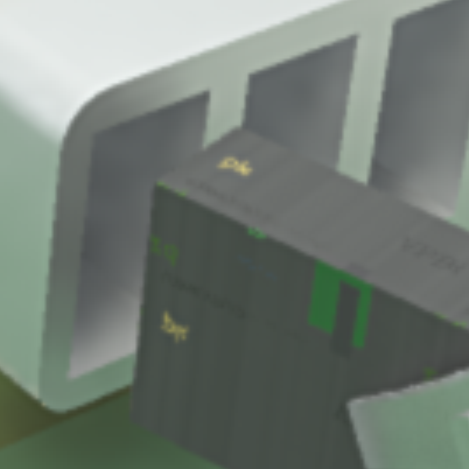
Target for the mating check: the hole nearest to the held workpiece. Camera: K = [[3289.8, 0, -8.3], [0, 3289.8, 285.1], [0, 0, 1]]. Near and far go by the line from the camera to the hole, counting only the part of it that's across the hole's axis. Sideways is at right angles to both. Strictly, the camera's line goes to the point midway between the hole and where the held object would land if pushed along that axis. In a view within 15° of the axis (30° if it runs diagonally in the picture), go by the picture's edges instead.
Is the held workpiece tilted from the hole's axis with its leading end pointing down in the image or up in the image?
down

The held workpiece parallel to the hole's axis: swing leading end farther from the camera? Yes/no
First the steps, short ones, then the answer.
If it were straight, the held workpiece would be seen about 54° from end-on
It's seen about 64° from end-on
Its back end leans 64 - 54 = 10° farther from the camera, so its leading end points closer to the camera
Final answer: yes

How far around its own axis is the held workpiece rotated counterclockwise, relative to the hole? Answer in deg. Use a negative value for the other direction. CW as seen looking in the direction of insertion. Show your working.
Across its leading end, its midline runs from (166, 385) to (193, 155)
Matched to the hole, that would run from (166, 385) to (193, 155)
So it's rolled about 0°
Final answer: 0

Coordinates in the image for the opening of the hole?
(138, 236)

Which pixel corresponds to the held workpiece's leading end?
(179, 273)

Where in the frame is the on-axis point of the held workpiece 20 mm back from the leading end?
(276, 319)

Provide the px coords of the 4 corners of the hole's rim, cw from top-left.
(93, 133), (211, 88), (180, 332), (68, 380)

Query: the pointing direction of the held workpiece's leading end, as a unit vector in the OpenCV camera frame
[-0.79, -0.40, 0.47]

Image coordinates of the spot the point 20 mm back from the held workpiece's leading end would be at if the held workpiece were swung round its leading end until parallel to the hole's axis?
(257, 331)

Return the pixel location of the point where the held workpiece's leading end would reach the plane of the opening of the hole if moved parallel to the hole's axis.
(140, 243)
